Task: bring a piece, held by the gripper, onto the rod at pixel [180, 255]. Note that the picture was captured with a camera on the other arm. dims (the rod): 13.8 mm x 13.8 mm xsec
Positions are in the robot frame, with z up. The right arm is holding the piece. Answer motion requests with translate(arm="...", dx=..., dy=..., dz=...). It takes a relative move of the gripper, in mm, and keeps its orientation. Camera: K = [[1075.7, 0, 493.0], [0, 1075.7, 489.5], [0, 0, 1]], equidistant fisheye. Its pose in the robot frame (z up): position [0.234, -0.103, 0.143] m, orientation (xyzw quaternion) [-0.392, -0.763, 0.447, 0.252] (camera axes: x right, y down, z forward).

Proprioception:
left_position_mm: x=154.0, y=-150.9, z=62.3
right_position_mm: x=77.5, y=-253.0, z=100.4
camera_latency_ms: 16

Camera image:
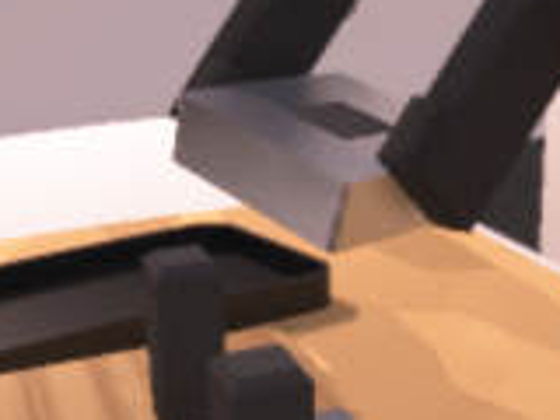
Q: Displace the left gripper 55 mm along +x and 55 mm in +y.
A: translate(arm="left", dx=55.0, dy=55.0, dz=0.0)
